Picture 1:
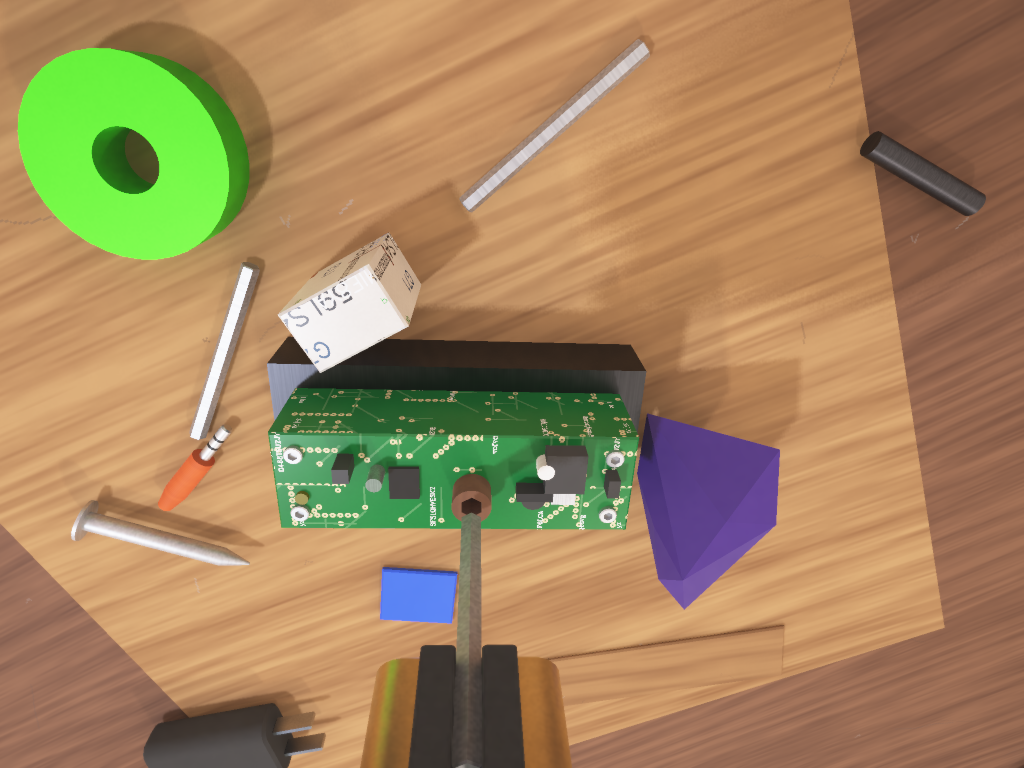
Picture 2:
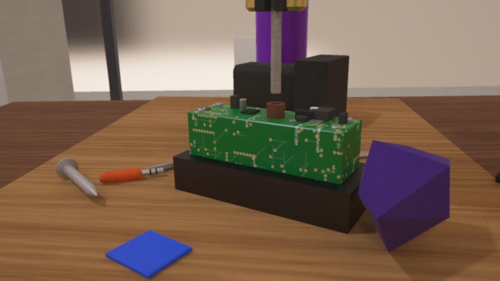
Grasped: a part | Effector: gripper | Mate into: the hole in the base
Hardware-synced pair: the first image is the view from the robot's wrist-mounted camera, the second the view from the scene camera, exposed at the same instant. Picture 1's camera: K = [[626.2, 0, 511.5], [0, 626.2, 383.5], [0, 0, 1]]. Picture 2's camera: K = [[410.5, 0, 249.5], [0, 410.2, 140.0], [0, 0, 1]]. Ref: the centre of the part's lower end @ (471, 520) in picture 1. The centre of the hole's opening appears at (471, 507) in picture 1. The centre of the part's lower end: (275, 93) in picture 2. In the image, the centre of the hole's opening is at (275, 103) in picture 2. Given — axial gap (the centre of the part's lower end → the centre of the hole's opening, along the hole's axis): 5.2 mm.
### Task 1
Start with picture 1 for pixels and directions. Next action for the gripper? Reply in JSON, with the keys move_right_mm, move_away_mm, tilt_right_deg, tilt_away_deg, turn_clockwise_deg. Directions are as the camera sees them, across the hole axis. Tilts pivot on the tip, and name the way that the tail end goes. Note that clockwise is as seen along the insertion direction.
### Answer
{"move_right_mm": 0.0, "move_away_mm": 0.1, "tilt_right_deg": 0, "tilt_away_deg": 0, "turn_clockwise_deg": 0}
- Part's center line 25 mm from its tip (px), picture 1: (469, 601)
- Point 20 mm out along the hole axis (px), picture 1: (470, 565)
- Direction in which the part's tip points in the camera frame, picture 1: [-0.05, -0.43, 0.90]
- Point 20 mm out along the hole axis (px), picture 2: (275, 63)
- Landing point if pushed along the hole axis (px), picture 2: (275, 103)
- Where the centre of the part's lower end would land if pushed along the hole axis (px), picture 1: (471, 507)
